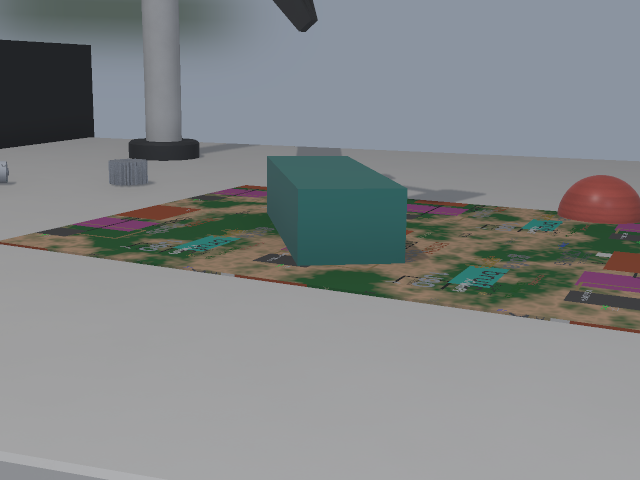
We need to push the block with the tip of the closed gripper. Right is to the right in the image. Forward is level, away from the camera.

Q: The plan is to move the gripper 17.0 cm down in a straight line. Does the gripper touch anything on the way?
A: Yes.
